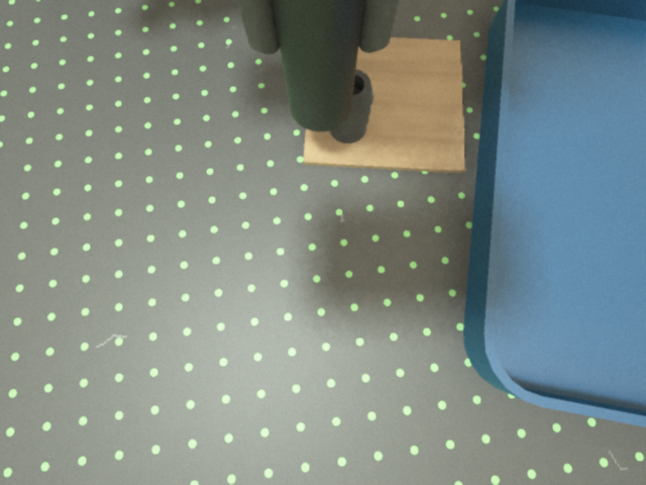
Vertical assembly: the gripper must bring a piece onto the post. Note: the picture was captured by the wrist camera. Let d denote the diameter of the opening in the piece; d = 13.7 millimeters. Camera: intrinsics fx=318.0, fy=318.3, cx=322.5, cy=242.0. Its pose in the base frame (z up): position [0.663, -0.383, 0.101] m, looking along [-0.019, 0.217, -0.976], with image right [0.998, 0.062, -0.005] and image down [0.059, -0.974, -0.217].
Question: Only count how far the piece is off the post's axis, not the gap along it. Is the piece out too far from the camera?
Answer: No
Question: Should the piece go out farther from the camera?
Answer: Yes
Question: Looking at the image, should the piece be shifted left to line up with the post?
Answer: No
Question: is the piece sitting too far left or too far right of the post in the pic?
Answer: too far left
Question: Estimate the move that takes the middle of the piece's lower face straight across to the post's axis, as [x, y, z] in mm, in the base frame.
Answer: [8.6, 7.6, 0.0]
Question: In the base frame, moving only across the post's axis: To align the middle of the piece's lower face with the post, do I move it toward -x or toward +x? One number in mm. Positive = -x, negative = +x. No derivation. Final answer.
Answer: -8.6
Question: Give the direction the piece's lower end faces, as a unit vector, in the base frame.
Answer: [0.00, -0.02, -1.00]
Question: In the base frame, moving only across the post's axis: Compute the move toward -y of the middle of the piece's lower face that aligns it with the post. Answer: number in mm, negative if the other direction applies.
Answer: -7.6
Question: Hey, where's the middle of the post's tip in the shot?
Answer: (352, 84)
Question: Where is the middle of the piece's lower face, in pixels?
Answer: (320, 105)
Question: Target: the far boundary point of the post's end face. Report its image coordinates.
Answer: (353, 68)
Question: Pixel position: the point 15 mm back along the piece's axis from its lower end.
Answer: (319, 62)
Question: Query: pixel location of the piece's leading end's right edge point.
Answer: (351, 106)
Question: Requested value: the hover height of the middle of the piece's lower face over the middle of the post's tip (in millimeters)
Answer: 0.7
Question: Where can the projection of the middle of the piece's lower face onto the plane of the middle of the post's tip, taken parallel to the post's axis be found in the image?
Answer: (320, 106)
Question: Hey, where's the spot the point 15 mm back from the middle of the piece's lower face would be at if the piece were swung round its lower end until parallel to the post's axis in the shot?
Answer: (319, 63)
